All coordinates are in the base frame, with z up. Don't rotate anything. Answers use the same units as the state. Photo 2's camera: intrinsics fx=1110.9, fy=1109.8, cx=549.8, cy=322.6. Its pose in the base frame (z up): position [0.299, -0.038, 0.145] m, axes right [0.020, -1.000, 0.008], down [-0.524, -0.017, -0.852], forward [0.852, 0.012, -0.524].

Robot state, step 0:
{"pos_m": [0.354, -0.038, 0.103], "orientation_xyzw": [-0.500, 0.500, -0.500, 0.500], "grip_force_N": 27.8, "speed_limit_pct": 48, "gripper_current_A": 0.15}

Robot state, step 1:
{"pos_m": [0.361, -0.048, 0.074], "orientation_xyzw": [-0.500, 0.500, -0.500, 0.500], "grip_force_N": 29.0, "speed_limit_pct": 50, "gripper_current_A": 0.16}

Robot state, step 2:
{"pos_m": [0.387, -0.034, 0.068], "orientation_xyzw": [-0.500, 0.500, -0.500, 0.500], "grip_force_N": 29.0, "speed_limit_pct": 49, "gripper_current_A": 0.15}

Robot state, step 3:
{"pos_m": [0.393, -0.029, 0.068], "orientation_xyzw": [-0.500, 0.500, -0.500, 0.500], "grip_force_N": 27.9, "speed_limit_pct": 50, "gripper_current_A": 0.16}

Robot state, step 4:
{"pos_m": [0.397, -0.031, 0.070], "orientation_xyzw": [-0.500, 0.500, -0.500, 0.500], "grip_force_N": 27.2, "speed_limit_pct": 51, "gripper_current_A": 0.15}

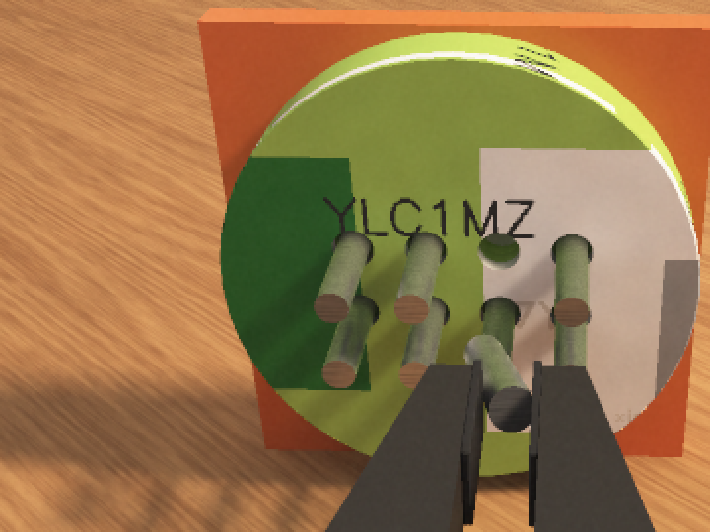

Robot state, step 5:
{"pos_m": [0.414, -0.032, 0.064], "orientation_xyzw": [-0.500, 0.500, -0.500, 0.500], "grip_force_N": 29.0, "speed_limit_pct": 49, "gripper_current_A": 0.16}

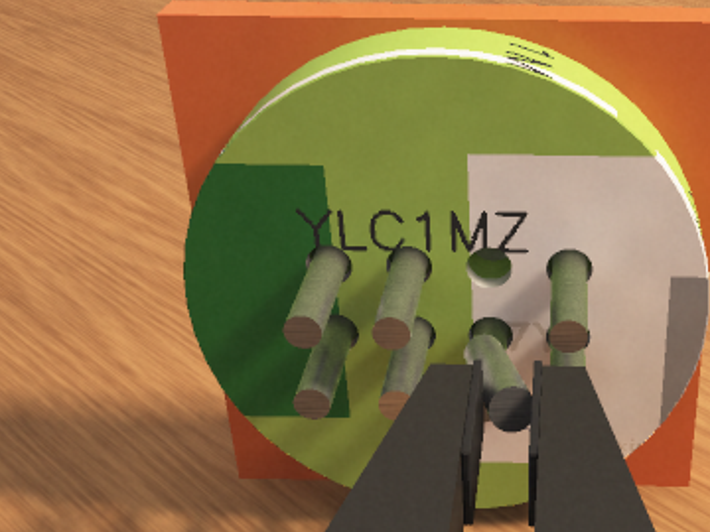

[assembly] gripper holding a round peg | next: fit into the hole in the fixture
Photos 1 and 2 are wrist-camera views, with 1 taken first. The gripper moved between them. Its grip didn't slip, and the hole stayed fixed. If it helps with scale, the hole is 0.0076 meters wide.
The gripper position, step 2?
[0.387, -0.034, 0.068]
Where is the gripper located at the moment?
[0.414, -0.032, 0.064]
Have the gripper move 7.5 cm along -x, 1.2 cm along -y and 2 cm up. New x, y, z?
[0.339, -0.044, 0.084]
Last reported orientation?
[-0.500, 0.500, -0.500, 0.500]
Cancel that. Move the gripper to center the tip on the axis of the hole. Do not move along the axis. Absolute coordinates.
[0.414, -0.031, 0.065]
